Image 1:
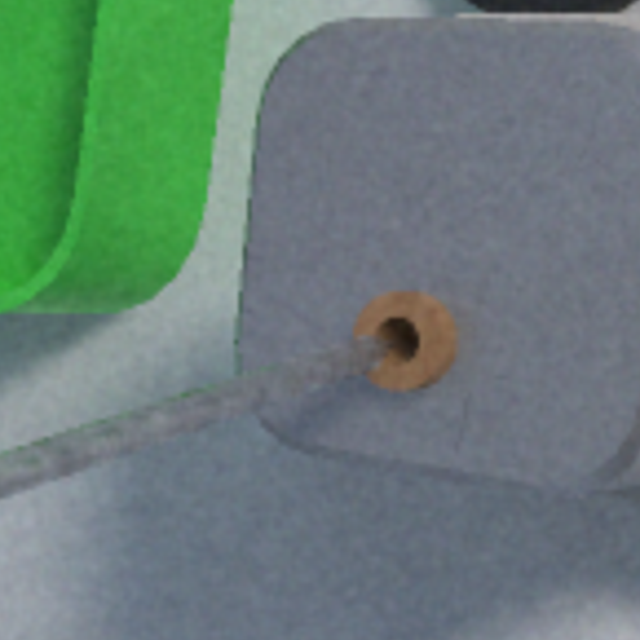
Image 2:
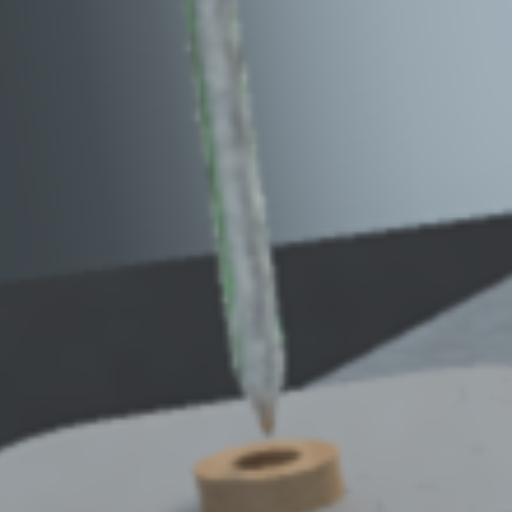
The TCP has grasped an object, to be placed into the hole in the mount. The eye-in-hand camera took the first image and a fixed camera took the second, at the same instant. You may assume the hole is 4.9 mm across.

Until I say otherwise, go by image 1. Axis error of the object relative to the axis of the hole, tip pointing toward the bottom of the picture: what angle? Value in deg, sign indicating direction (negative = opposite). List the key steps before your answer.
Tip at (392, 343)
50 mm back along its center line: (89, 445)
If it were straight, that would be at (83, 352)
The difference has a component of 94.1 px toward the bottom of the picture
At about 12.6 px/mm, that's 94.1 / 12.6 = 7.5 mm
Its rear end leans asin(7.5 / 50) = 9° that way, so its tip points toward the top of the picture
Answer: -9
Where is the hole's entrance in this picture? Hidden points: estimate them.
(397, 341)
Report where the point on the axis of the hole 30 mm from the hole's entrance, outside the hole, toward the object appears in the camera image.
(229, 345)
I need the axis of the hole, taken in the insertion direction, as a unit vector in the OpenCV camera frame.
[0.68, 0.00, 0.73]
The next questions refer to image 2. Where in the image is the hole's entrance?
(265, 459)
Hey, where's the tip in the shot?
(268, 434)
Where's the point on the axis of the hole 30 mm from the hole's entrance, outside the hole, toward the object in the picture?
(193, 26)
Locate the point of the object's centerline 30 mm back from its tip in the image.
(210, 10)
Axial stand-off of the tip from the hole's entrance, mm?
1.7 mm
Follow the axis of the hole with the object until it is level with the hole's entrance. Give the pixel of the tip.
(272, 459)
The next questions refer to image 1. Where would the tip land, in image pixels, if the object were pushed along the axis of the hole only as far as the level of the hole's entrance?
(400, 343)
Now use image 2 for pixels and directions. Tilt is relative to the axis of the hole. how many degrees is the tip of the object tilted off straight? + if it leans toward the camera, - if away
-8°
